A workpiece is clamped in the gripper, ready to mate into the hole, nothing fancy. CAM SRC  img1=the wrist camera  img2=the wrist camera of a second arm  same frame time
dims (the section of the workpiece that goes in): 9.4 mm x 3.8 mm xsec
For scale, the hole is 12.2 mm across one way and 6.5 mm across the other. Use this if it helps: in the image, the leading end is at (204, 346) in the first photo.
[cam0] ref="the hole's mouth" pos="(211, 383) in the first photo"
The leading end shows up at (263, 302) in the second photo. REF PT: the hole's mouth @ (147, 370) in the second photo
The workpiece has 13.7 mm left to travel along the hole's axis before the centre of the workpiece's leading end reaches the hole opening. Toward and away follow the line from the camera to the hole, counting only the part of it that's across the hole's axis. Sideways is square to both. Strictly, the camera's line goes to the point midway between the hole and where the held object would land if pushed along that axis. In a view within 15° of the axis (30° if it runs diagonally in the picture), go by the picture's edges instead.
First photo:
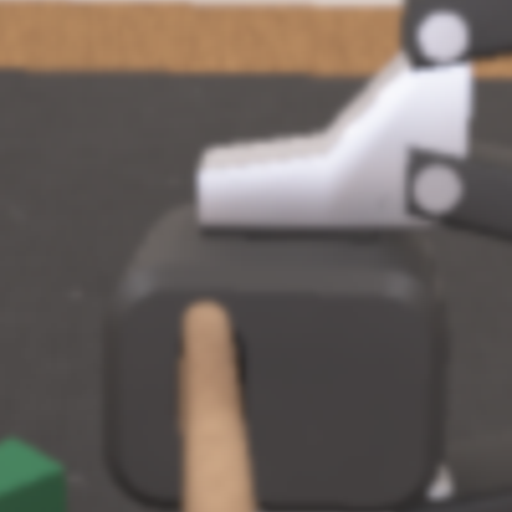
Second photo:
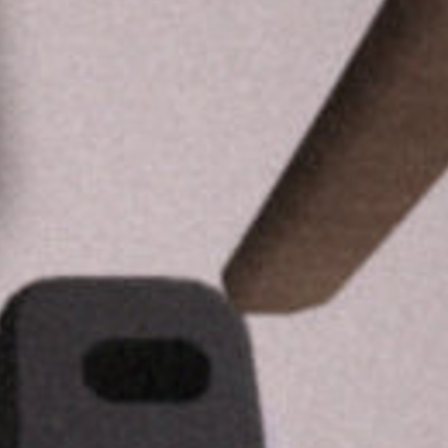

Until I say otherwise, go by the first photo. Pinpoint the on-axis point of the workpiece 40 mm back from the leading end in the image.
(215, 489)
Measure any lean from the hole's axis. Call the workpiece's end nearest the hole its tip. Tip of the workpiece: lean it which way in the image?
Right
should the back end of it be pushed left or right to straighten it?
left
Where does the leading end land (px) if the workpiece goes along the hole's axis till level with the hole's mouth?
(215, 313)
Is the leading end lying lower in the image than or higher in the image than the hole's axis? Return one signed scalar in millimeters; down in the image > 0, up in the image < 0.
-6.8
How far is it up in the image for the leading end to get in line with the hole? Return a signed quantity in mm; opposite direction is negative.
-6.8
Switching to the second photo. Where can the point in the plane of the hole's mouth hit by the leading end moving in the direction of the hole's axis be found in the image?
(220, 372)
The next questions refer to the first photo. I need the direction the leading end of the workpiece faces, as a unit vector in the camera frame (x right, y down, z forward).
[-0.07, -0.22, 0.97]
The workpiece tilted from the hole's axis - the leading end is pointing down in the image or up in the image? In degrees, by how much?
0°
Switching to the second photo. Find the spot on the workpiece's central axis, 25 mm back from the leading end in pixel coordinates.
(387, 137)
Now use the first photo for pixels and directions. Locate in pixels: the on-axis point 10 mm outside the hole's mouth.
(203, 411)
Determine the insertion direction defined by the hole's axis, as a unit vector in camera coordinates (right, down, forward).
[0.02, -0.22, 0.98]
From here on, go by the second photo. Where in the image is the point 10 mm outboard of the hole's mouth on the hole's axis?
(171, 319)
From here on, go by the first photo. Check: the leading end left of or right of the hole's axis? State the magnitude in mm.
Right, 0.4 mm
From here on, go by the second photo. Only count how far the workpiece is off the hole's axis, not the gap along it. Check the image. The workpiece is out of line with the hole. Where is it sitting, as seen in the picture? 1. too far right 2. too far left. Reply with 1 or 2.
1
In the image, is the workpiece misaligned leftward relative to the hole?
No
